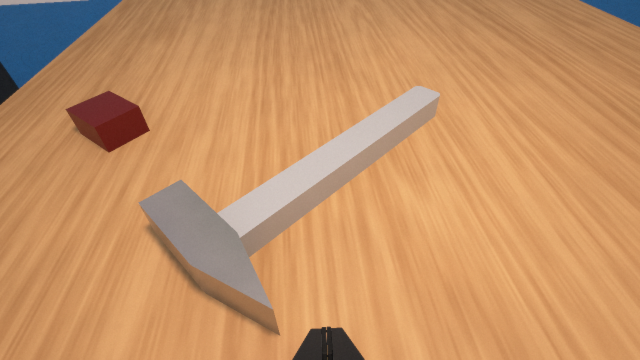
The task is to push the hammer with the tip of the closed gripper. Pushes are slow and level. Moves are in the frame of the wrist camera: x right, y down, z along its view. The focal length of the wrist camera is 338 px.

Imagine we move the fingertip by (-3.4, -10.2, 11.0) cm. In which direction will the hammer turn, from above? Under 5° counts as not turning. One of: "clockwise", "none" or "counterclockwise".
counterclockwise

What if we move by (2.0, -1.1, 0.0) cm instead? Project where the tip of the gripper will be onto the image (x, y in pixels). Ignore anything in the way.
(367, 314)

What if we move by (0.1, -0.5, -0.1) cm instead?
(328, 327)

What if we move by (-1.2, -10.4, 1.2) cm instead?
(304, 132)
